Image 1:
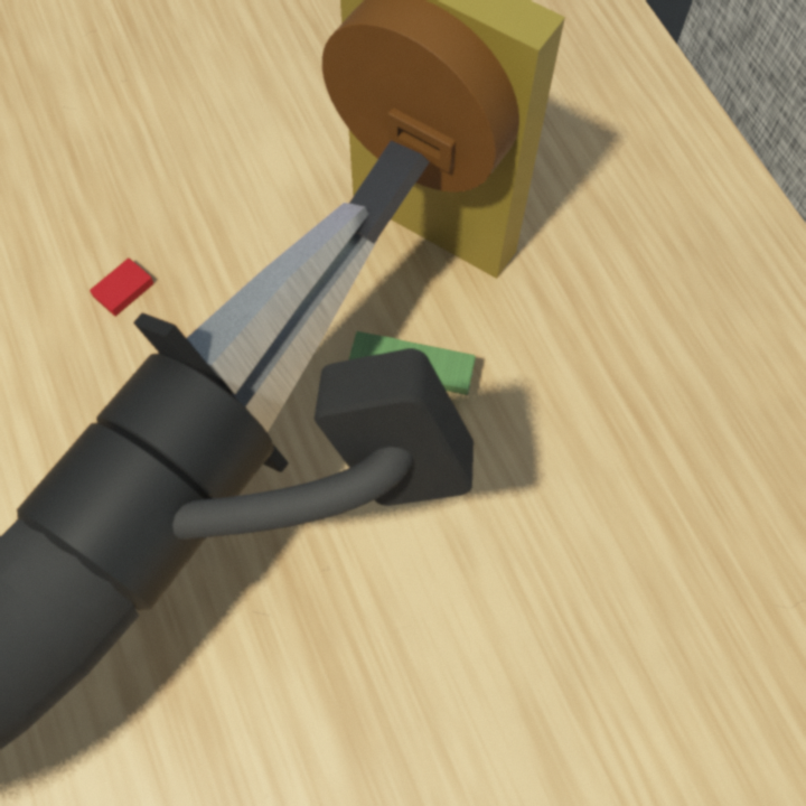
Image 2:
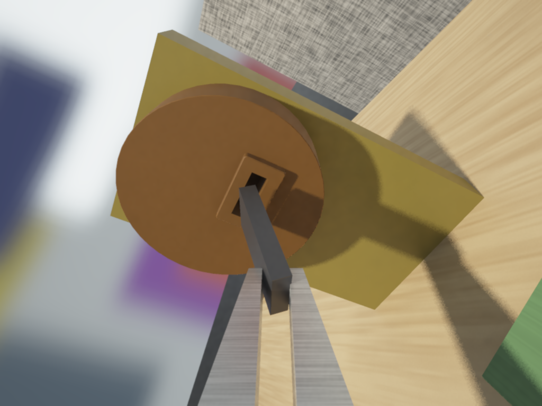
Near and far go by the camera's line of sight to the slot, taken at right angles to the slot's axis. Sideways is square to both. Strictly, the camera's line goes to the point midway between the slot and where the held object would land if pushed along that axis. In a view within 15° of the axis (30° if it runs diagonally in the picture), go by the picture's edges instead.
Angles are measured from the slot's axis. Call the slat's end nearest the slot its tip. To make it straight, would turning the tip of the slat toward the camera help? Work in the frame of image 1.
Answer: No
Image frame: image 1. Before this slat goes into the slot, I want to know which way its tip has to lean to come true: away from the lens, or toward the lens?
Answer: Away from the lens
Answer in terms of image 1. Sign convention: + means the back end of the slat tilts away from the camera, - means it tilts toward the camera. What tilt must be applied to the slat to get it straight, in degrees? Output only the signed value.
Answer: -21
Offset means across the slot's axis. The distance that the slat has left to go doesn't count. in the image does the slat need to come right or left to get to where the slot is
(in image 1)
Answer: right
